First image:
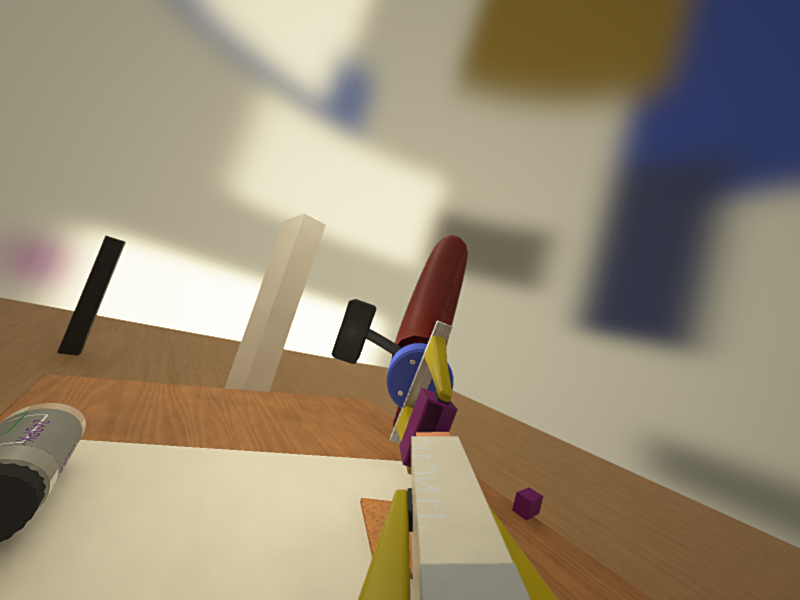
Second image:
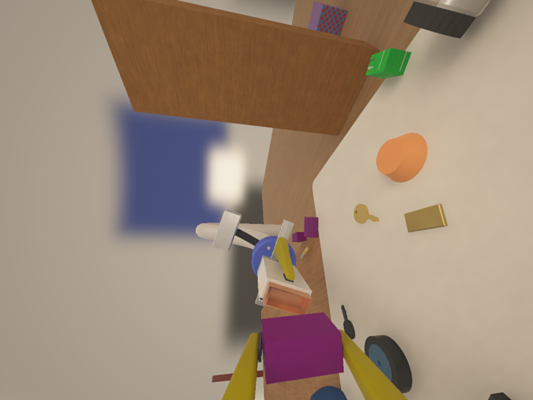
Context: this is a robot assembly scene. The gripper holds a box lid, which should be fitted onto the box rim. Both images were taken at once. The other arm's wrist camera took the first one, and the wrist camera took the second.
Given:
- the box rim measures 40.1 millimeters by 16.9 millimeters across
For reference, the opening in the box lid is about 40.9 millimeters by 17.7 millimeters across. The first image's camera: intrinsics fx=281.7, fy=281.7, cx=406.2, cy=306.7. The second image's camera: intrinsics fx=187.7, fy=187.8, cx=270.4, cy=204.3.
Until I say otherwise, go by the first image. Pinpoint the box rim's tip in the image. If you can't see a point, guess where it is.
(432, 471)
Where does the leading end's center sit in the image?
(430, 436)
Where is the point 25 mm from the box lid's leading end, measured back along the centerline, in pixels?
(423, 421)
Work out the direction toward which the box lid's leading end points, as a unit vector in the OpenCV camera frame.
[0.11, -0.01, -0.99]
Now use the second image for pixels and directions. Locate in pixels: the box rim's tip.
(288, 302)
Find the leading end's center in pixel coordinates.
(293, 331)
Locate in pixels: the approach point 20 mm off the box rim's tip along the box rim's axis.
(292, 315)
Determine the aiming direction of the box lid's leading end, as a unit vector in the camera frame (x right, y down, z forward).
[-0.13, 0.08, 0.99]
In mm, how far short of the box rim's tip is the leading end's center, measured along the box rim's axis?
35.0 mm
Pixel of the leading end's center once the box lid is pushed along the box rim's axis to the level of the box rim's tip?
(285, 304)
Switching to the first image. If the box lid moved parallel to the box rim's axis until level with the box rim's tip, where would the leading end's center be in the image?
(437, 468)
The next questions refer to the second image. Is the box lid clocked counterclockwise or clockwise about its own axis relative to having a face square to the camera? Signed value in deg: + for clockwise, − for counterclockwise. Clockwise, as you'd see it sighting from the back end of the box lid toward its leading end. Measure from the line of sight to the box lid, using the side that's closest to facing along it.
+21.4
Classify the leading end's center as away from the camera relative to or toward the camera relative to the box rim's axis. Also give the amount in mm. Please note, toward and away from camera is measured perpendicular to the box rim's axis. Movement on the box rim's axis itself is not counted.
Away, 1.1 mm
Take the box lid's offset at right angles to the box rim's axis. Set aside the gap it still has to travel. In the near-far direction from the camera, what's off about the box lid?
It's too far from the camera.
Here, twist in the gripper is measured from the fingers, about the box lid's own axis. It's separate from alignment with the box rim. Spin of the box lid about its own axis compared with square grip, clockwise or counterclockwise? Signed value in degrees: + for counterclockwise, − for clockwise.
+0.4
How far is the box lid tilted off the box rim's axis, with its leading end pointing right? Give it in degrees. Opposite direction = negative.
-3.6
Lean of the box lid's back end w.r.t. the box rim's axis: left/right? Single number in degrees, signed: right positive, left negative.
+3.6
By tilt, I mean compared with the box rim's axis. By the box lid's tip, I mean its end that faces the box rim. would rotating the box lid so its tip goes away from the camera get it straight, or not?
no
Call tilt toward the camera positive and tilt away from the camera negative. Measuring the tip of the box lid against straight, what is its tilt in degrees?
-3.9°
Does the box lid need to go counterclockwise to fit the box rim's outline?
No
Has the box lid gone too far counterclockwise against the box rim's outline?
Yes
